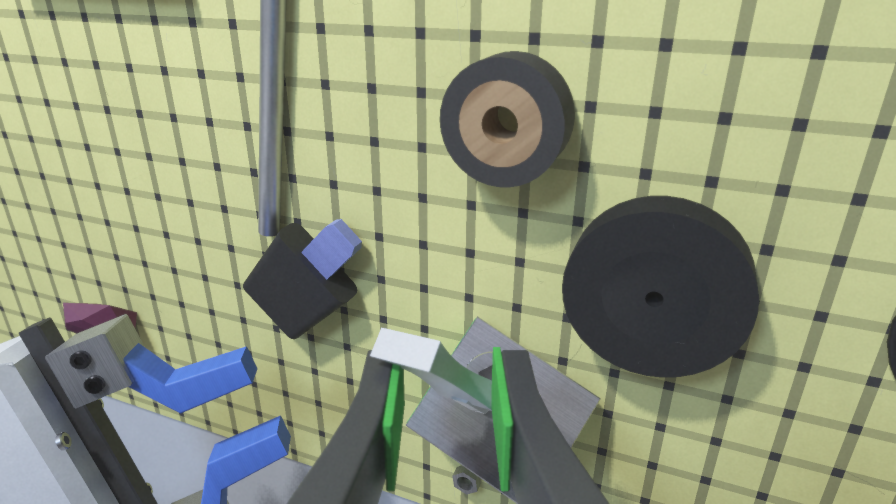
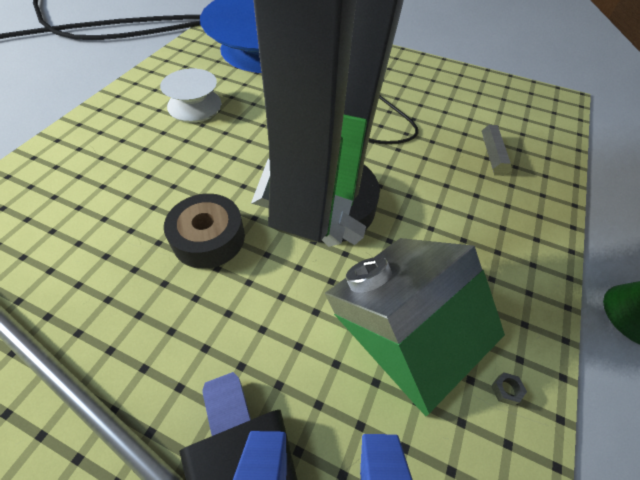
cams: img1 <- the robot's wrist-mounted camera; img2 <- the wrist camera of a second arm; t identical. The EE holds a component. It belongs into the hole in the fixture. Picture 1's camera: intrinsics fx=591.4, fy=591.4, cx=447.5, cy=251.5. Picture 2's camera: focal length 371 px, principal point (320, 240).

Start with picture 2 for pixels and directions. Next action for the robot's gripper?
Swing the component's back end 29° right and 20° to the far side, pivoting on its tip. Roll it 16° clockwise, as seen from its back end. Move the component 2.4 mm left and 5.4 mm to the far side. Then guide it straight in.
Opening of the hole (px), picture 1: (492, 380)
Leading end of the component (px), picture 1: (482, 398)
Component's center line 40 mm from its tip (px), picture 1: (405, 349)
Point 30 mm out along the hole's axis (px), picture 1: (501, 382)
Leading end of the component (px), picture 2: (357, 234)
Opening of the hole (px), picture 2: (365, 268)
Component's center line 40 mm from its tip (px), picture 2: (266, 178)
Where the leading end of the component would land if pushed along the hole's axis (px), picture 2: (373, 271)
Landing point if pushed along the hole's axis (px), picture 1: (479, 396)
